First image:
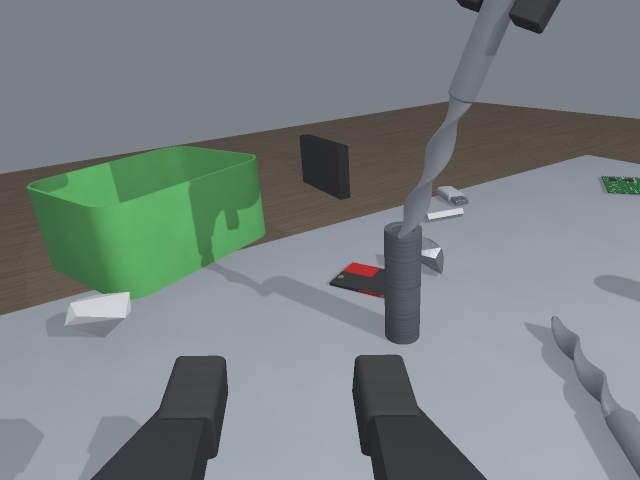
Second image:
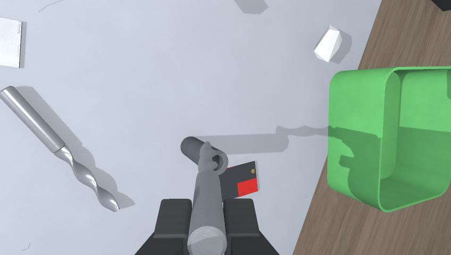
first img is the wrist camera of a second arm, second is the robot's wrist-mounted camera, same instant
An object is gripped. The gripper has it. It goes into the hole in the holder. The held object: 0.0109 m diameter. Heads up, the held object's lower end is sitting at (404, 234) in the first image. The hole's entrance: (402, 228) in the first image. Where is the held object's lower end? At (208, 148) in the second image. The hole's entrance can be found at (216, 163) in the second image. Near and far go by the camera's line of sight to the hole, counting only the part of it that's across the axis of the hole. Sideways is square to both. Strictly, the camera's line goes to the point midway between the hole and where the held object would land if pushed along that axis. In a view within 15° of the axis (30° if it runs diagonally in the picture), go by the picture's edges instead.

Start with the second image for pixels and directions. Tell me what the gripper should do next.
Swing the object's tail end 12° toward the top of the picture and 17° away from the viewer, pivoting on its leading end. Move the object 5 mm toward the bottom of the picture and 13 mm away from the viewer. Then push it straight in.
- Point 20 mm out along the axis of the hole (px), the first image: (403, 189)
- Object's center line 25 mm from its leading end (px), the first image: (423, 188)
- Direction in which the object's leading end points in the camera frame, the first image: [-0.22, 0.78, 0.58]
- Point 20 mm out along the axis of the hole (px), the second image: (228, 170)
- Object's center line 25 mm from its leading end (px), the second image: (208, 158)
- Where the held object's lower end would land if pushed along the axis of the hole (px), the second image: (206, 148)
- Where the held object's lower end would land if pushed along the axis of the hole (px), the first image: (404, 239)
